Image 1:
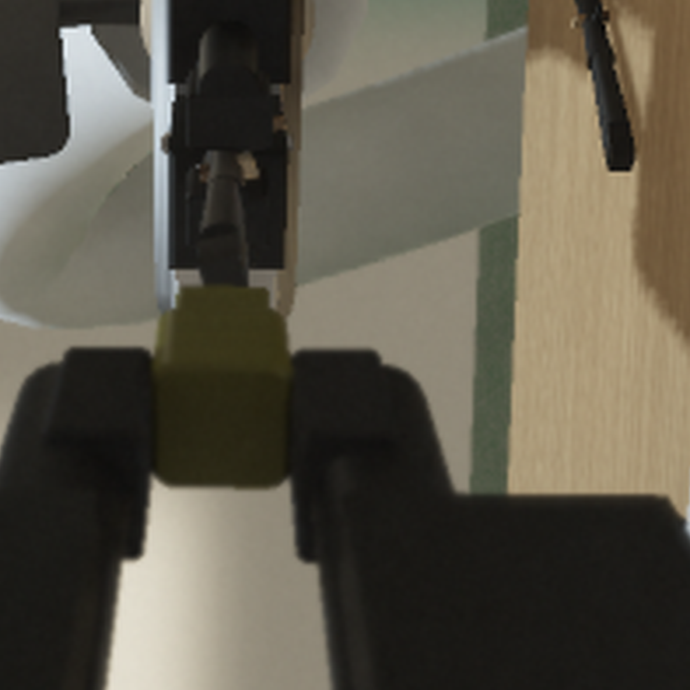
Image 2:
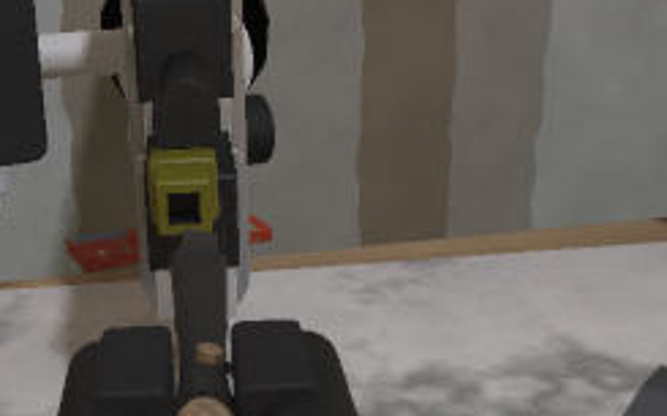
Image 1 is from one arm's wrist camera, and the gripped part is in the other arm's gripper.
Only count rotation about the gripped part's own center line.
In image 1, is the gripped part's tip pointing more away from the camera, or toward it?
Toward
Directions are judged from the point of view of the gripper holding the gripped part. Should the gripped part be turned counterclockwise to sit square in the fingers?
Yes
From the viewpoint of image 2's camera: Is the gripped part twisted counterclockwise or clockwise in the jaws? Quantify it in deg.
Clockwise, 15 degrees
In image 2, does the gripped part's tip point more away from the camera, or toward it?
Away
